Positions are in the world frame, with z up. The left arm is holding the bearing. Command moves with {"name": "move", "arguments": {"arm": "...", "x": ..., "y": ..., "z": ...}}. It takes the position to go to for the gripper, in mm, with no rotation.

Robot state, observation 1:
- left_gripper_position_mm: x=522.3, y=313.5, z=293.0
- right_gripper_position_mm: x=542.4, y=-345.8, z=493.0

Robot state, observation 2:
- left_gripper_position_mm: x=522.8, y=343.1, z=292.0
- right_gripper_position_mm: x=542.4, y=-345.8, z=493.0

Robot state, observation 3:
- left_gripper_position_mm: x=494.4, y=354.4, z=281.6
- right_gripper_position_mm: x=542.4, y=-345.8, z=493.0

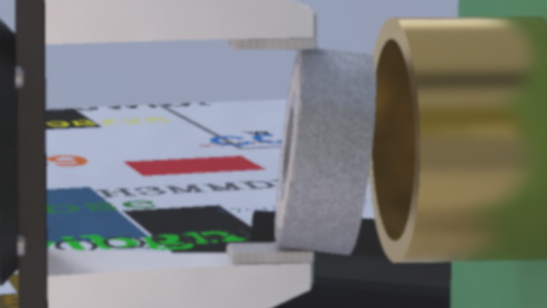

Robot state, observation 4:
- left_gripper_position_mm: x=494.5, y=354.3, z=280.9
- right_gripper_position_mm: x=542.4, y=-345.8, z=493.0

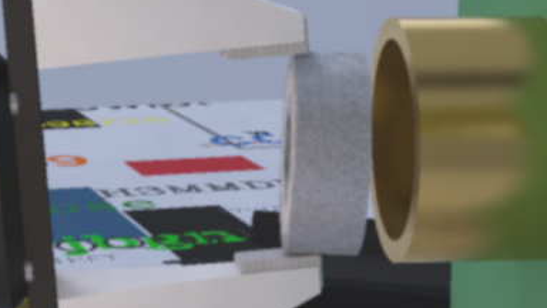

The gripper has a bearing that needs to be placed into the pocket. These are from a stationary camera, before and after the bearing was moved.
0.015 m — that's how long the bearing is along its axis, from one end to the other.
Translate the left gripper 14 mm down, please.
{"name": "move", "arguments": {"arm": "left", "x": 494.5, "y": 354.3, "z": 266.9}}
